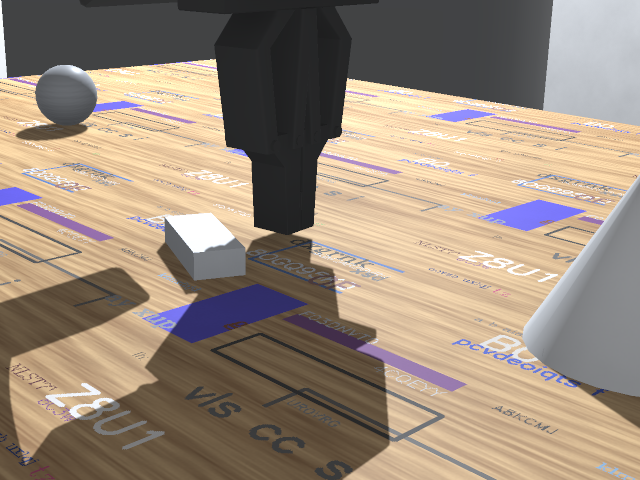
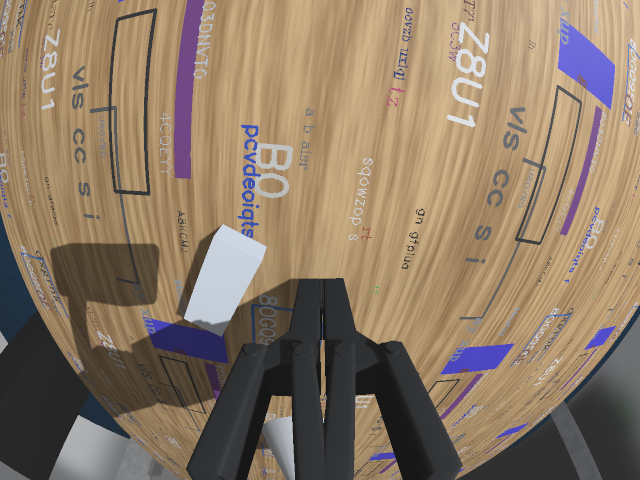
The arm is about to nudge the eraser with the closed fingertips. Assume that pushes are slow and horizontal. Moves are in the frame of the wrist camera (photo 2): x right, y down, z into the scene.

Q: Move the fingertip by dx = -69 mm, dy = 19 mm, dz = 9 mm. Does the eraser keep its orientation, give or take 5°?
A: No.

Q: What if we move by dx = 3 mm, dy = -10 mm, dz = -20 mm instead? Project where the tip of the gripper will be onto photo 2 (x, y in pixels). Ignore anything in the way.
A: [332, 279]

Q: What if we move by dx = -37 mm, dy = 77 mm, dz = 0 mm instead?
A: [251, 432]
